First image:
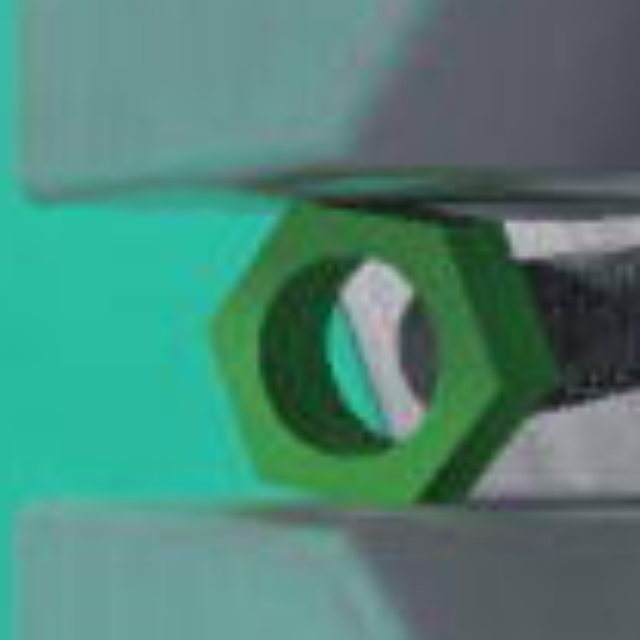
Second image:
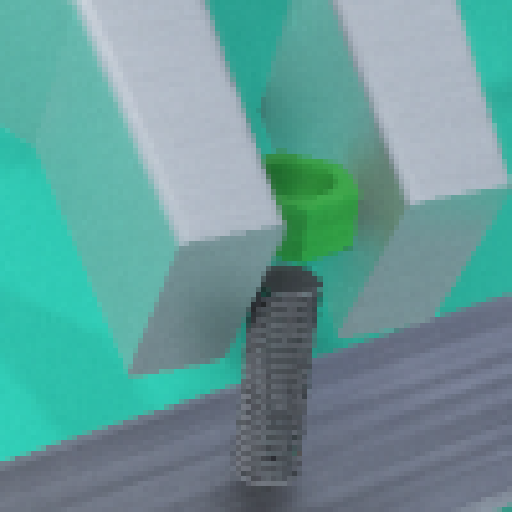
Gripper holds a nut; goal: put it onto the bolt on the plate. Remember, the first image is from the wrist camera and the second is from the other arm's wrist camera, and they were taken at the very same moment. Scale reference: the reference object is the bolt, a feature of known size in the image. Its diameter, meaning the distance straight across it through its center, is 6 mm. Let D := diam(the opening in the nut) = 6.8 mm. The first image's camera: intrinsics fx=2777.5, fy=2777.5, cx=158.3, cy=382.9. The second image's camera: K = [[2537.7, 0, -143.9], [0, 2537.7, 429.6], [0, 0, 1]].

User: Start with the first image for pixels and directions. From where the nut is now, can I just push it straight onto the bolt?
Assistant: Yes. It's lined up and straight, so push it straight on.
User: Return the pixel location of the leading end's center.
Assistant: [415, 346]
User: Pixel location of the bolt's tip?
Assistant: [466, 347]
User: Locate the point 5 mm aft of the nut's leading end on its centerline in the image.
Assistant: [348, 357]
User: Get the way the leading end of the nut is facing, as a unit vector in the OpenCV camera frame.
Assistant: [0.52, -0.08, 0.85]
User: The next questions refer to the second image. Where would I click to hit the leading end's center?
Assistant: [287, 235]
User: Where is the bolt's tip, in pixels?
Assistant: [286, 278]
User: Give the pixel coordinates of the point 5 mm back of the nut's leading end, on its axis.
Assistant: [294, 180]
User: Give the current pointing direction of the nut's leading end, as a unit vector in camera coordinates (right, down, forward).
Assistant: [-0.02, 0.86, 0.51]
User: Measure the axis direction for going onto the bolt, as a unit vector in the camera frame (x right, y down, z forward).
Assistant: [-0.02, 0.87, 0.50]
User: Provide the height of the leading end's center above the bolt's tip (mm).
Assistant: 4.1 mm
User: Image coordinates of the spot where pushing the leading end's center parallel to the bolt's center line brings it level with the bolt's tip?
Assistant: [282, 279]
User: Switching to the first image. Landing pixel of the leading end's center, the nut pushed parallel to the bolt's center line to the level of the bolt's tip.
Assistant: [464, 337]
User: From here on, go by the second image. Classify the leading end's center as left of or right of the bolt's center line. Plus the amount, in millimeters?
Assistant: Left, 0.3 mm
